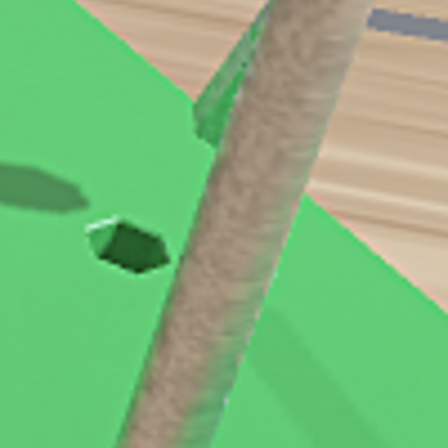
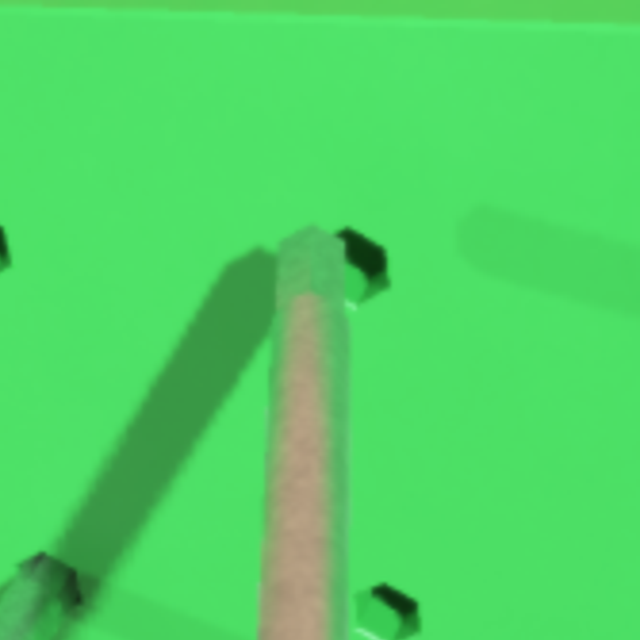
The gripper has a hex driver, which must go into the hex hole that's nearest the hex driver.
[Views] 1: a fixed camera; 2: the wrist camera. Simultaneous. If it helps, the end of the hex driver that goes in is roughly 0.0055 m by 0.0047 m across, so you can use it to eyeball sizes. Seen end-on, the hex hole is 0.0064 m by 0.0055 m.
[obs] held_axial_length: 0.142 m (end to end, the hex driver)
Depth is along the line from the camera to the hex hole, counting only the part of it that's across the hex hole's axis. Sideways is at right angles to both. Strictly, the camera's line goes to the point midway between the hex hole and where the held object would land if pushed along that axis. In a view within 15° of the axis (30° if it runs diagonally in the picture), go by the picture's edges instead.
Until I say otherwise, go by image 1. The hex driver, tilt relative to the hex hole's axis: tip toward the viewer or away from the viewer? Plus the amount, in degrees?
away, 10°
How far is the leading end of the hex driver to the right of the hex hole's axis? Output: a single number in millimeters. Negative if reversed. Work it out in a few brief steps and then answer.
Tip at (221,130), hex hole at (127,245)
Gap along the axis ≈ 9.0 mm
Pushed straight in, it lands at (186,229)
Its miss has a component of 50.7 px to the right
Scale that way ≈ 13.74 px/mm
Offset = 50.7 / 13.74 = 3.7 mm
So: 3.7
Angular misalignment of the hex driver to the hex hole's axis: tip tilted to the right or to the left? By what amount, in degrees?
left, 13°
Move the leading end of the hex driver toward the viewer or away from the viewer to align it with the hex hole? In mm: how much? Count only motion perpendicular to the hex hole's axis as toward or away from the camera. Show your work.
Image 1: tip at (221,130), hex hole at (127,245)
Image 2: tip at (312,257), hex hole at (351,268)
Let g be the gap along the axis, d the offset away from image 1's camera, and s the offset to the right in image 1
s ≈ 3.7 mm
In image 1 it looks 10.0 mm out along the axis: 0.83 g + 0.56 d = 10.0
In image 2 it looks -2.8 mm across the axis (right is positive): -0.93 d + 0.37 s = -2.8
Solving: g = 9.0 mm, d = 4.5 mm
So: toward, 4.5 mm
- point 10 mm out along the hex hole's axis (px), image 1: (165,134)
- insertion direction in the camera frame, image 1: [-0.27, 0.80, 0.54]
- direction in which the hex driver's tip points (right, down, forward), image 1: [-0.43, 0.60, 0.67]
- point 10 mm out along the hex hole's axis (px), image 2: (312,337)
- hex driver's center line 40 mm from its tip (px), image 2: (304,590)
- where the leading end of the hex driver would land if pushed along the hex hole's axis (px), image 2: (347,195)
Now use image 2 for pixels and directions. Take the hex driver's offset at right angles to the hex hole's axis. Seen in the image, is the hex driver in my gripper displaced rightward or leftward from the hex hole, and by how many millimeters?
Leftward, 2.8 mm
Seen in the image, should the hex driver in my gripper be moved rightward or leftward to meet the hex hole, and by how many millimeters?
Rightward, 2.8 mm
